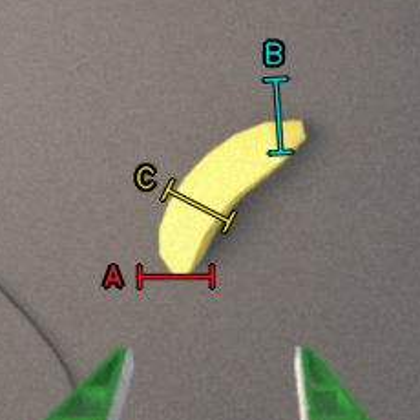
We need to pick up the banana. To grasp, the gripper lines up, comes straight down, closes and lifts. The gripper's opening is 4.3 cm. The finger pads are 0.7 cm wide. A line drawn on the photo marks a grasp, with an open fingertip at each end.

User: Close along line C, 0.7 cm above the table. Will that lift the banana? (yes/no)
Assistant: yes
